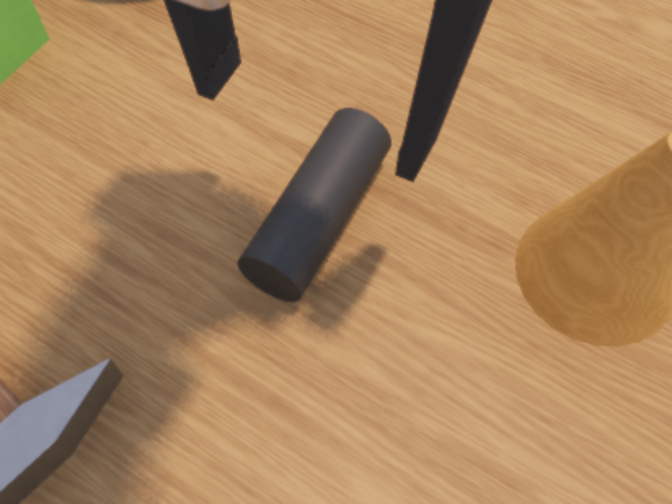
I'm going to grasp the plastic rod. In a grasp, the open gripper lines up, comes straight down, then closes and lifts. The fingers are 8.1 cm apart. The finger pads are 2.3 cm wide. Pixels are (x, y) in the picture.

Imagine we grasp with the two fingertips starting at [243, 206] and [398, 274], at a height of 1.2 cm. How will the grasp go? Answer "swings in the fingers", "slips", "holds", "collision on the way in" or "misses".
holds
